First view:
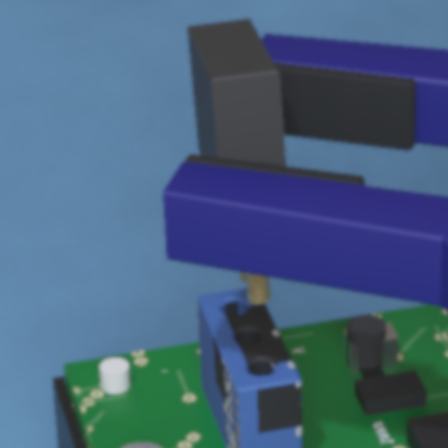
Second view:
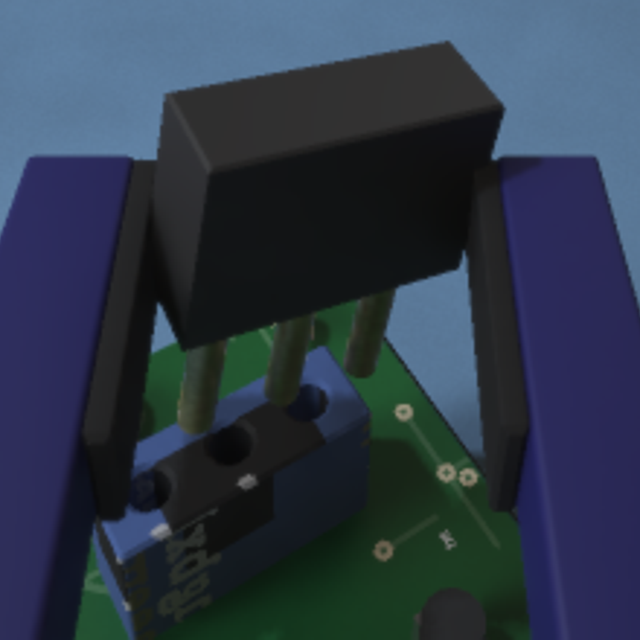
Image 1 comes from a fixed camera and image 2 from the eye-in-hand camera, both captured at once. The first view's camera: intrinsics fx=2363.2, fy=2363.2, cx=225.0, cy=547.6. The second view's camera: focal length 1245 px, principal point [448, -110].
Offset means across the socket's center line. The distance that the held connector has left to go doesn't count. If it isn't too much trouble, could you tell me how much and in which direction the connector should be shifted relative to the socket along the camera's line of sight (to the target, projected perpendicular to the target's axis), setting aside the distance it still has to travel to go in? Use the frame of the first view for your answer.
4.6 mm toward the camera
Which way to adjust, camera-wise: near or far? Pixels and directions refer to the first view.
Near.
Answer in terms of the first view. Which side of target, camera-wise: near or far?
Far.
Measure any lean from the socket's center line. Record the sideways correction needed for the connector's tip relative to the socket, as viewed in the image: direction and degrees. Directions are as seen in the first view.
Left, 3°
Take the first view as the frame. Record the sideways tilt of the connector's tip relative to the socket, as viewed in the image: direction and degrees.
Right, 3°
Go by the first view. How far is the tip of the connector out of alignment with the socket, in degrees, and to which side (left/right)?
3 degrees, right
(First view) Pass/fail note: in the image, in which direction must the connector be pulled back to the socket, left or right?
Left
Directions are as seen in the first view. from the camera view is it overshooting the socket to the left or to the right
to the right
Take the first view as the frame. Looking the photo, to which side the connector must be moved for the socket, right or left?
Left
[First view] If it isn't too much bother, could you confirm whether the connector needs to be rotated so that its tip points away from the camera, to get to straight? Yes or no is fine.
Yes
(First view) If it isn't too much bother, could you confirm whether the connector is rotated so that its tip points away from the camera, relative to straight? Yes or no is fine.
No
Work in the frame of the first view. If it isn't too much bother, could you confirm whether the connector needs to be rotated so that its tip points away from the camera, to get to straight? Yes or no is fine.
Yes
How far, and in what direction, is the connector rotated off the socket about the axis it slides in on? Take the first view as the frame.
5 degrees clockwise
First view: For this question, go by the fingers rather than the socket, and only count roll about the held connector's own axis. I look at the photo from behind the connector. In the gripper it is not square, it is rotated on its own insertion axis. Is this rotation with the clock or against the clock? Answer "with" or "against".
against
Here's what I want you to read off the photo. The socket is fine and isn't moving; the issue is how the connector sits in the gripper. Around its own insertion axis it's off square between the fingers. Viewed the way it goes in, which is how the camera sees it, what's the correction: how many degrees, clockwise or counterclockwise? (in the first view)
27 degrees clockwise
